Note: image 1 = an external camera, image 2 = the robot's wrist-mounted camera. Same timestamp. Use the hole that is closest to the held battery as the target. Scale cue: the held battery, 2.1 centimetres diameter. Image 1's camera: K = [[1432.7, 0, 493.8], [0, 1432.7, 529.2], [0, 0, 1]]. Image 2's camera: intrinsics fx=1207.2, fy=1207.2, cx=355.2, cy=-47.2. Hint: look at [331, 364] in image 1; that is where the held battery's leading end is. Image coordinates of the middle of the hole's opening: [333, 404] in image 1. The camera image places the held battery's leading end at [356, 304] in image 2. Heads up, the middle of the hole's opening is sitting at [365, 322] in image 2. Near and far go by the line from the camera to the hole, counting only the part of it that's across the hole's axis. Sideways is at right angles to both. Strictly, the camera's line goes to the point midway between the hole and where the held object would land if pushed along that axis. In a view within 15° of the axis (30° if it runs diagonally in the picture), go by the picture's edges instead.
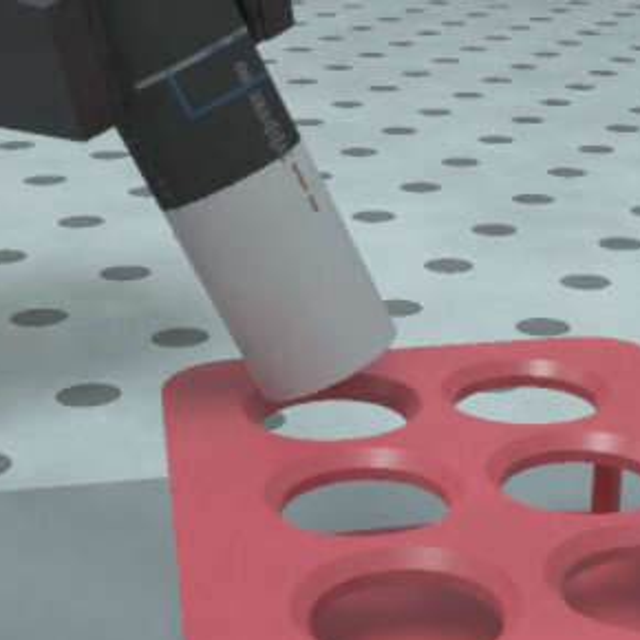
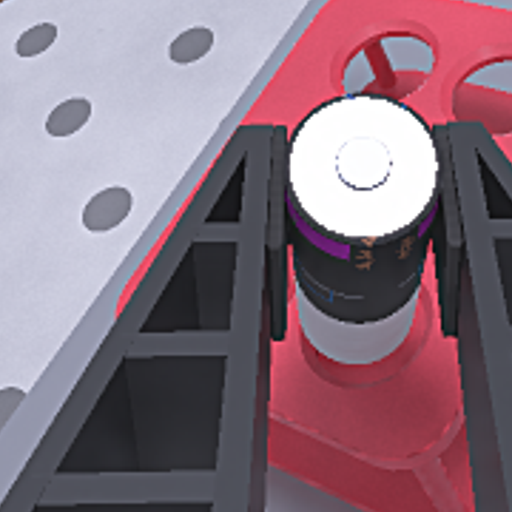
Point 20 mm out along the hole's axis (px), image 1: [328, 268]
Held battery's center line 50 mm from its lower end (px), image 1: [152, 23]
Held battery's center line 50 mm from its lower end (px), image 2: [360, 215]
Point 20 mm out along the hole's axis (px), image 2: [331, 262]
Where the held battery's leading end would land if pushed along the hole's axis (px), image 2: [366, 322]
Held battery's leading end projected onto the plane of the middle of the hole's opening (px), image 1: [333, 404]

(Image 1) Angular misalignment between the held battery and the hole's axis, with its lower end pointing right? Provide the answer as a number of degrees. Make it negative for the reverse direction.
25

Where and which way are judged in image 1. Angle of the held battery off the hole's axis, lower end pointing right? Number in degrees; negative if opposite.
25

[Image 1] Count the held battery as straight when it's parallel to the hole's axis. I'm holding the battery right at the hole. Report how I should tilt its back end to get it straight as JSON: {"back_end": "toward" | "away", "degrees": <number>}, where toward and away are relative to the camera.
{"back_end": "toward", "degrees": 3}
